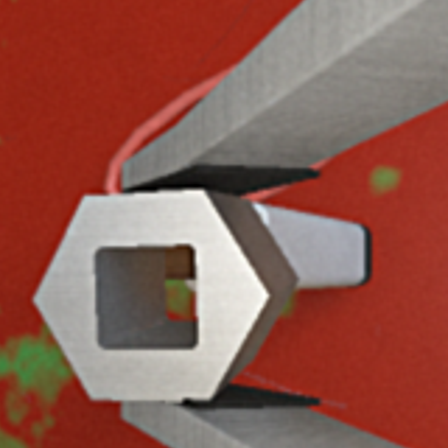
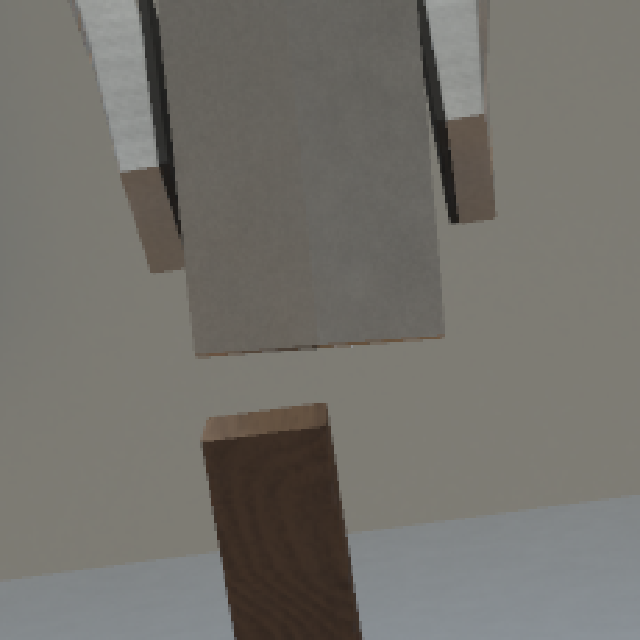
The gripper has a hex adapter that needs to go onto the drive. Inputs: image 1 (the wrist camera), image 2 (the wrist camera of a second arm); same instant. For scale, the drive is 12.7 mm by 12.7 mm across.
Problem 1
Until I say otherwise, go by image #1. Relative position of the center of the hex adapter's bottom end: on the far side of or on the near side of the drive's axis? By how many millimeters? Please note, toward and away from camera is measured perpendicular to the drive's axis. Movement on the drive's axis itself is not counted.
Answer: near side, 11 mm
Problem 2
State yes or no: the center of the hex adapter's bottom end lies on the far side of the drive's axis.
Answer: no
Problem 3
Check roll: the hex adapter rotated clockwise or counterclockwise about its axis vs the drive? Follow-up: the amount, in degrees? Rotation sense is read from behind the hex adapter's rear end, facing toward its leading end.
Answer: 0 degrees
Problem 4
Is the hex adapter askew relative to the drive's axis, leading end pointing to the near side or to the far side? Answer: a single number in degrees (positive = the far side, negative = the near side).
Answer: 9
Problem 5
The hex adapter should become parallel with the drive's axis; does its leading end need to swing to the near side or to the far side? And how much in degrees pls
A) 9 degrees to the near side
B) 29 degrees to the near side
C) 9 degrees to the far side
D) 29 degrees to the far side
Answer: A
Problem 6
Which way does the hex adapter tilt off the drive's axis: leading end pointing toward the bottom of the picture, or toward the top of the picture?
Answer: up
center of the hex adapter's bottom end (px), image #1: (205, 280)
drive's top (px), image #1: (154, 243)
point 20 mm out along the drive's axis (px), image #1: (104, 240)
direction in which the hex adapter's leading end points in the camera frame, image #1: [0.37, -0.08, 0.93]
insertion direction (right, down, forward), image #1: [0.51, -0.03, 0.86]
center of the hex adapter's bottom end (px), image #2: (322, 348)
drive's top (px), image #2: (265, 421)
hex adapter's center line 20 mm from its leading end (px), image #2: (303, 154)
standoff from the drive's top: 5 mm
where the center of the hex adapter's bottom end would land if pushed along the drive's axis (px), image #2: (329, 394)
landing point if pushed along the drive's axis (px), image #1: (215, 280)
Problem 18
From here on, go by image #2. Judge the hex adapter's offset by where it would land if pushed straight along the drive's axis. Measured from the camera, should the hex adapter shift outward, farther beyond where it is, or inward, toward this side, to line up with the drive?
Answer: Inward
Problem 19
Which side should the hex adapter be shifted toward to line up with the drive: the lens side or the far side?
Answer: the lens side
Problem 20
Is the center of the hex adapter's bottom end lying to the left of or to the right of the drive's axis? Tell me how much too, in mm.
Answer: right, 7 mm
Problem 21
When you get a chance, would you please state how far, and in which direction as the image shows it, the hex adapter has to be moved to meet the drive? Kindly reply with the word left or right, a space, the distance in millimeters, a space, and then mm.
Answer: left 7 mm
